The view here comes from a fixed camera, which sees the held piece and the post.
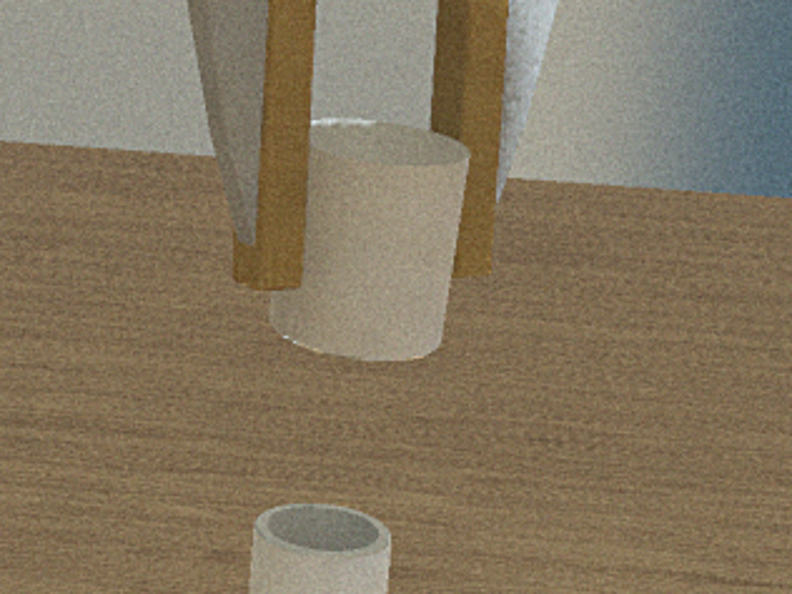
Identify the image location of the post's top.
(322, 528)
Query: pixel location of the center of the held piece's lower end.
(354, 330)
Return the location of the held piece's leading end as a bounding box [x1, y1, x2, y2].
[268, 301, 439, 362]
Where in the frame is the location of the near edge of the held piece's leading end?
(351, 359)
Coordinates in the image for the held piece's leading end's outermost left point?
(268, 318)
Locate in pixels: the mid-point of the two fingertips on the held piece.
(363, 278)
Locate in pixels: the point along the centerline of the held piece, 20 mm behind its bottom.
(376, 171)
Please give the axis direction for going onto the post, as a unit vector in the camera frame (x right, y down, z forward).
[-0.05, 0.97, 0.24]
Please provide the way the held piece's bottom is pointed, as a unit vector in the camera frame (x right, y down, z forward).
[-0.09, 0.95, 0.29]
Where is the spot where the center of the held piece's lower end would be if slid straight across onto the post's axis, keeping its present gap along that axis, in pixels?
(339, 329)
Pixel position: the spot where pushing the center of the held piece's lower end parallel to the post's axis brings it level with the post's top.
(337, 528)
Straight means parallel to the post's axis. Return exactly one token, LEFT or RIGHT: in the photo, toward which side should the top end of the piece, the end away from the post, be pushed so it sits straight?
LEFT
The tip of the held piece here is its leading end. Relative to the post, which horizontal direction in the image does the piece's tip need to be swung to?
Right
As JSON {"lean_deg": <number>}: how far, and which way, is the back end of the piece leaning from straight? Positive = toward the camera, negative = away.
{"lean_deg": 3}
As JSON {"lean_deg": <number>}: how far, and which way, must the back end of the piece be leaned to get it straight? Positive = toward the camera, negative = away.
{"lean_deg": -3}
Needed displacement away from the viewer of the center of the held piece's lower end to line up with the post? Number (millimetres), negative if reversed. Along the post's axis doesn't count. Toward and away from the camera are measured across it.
-0.3
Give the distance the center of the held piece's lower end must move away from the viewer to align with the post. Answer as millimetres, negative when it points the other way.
-0.3
